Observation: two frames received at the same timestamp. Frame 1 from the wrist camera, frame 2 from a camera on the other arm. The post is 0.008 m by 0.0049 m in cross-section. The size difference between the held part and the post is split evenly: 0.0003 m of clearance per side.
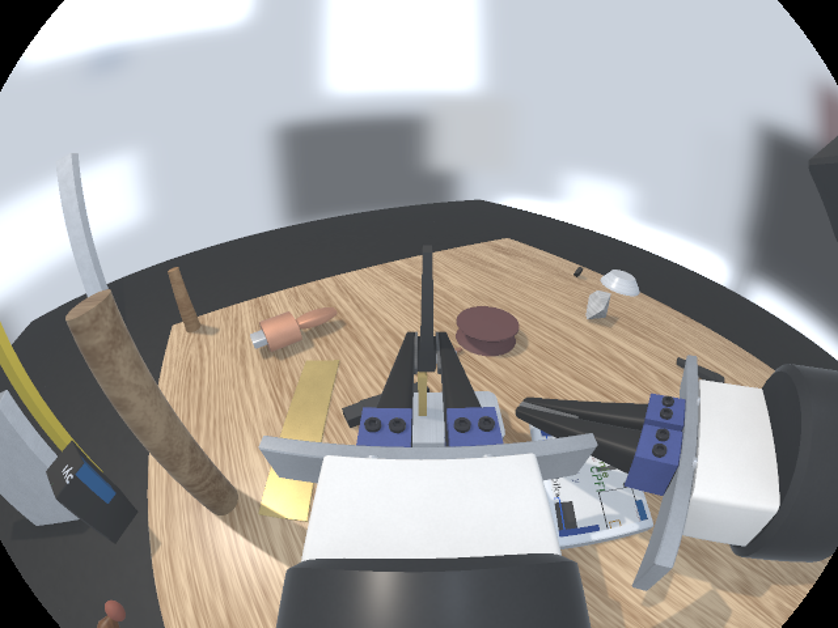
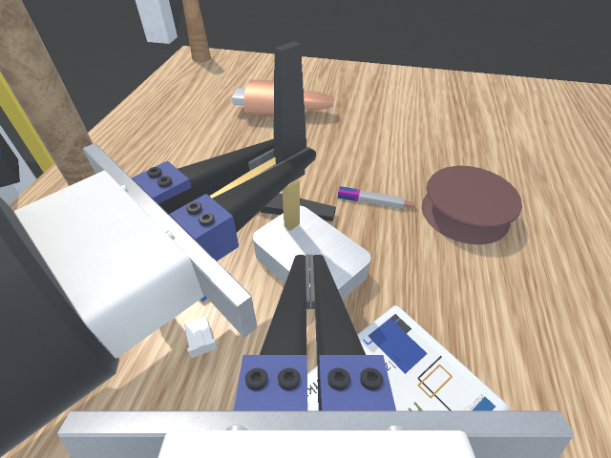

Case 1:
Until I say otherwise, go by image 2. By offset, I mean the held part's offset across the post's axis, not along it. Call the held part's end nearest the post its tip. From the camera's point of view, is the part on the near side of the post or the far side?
The near side.
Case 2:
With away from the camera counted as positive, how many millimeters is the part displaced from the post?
-2.7 mm
